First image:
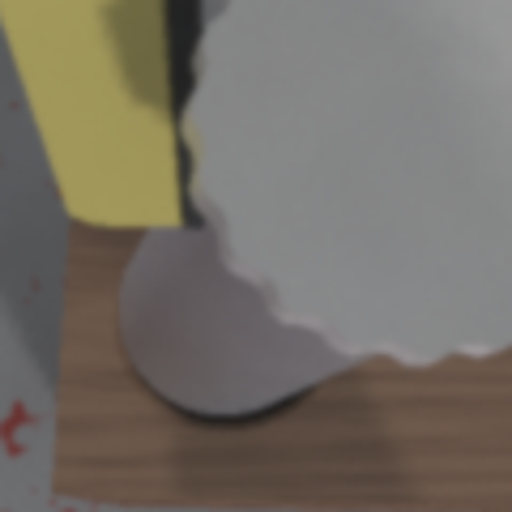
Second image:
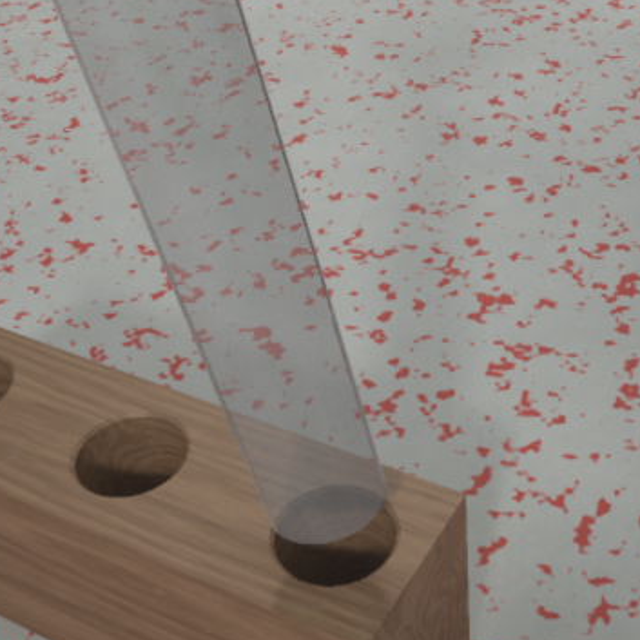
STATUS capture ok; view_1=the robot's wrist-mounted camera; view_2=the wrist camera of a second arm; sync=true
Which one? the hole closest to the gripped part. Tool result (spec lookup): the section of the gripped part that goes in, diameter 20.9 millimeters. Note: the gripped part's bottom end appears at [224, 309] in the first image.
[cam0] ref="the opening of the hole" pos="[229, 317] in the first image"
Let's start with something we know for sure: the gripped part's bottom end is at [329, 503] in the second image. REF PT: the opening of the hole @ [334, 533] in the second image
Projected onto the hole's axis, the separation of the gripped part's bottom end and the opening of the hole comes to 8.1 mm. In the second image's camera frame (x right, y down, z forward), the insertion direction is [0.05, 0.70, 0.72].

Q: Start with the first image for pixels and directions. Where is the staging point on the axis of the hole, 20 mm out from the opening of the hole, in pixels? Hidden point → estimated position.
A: [213, 297]
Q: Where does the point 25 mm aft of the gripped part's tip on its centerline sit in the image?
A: [250, 285]
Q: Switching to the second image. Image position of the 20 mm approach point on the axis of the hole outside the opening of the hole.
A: [321, 455]
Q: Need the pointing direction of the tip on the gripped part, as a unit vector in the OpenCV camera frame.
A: [0.20, 0.74, 0.64]
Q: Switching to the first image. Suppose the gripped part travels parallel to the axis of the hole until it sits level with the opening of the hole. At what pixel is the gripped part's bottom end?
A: [230, 316]
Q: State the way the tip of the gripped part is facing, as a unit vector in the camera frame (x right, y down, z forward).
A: [-0.25, 0.19, 0.95]
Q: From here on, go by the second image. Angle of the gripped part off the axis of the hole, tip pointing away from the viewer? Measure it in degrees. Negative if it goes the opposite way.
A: -6
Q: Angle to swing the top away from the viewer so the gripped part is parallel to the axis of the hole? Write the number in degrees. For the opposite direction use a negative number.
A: -6
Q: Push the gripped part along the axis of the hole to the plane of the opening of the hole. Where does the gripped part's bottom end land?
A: [334, 533]
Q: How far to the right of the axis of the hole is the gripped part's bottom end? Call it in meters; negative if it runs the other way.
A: 0.000
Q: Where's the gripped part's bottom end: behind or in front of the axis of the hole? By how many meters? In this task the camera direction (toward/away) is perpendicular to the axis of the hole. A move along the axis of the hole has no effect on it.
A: 0.000 m
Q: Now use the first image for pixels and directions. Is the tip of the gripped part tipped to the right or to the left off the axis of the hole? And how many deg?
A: 10° left
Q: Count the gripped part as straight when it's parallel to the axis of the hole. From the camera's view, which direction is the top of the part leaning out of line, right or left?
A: Right
